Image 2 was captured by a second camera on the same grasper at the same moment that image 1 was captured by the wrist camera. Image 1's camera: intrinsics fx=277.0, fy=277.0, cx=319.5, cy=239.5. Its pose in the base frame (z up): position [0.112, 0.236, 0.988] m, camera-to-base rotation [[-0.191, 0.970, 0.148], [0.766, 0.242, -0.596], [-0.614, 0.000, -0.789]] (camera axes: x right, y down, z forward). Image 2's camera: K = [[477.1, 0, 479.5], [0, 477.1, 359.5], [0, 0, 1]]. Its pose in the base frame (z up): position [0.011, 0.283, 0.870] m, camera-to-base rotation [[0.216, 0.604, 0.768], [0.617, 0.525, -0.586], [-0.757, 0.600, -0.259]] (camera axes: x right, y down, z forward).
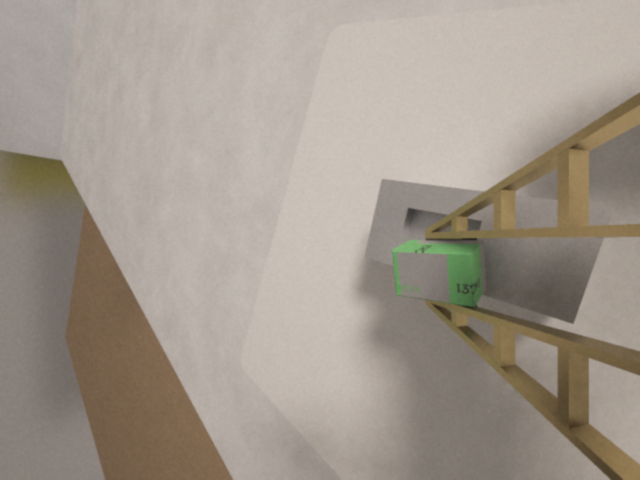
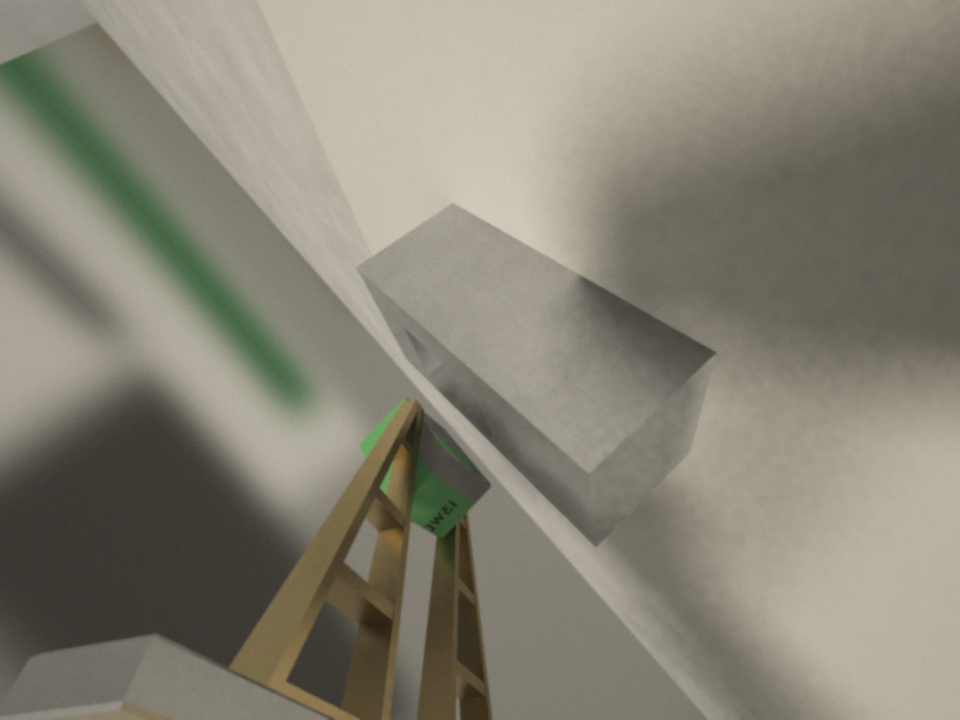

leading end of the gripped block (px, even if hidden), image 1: (446, 262)
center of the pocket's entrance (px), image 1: (435, 238)
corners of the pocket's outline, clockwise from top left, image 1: (407, 207), (481, 220), (467, 273), (396, 253)
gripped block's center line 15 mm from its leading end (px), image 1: (434, 272)
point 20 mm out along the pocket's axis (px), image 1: (422, 238)
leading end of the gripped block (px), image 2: (447, 439)
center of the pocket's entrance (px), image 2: (448, 382)
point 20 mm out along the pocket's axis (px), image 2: (393, 425)
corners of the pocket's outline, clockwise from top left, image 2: (403, 326), (474, 392), (493, 439), (428, 374)
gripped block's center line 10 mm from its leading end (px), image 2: (423, 464)
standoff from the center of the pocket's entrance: 10.4 mm
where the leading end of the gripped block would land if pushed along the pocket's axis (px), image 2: (474, 416)
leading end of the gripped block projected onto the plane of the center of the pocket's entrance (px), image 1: (451, 260)

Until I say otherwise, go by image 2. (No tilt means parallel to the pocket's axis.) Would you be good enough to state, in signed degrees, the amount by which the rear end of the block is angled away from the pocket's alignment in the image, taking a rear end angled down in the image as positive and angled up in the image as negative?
+7°

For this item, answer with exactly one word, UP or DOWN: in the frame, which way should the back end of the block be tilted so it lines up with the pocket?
UP

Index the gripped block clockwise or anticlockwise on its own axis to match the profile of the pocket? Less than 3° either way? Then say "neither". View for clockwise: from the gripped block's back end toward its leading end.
clockwise

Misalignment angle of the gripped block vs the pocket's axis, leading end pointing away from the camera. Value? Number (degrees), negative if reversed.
-12

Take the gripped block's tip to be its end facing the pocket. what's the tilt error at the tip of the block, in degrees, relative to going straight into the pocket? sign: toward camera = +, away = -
+12°
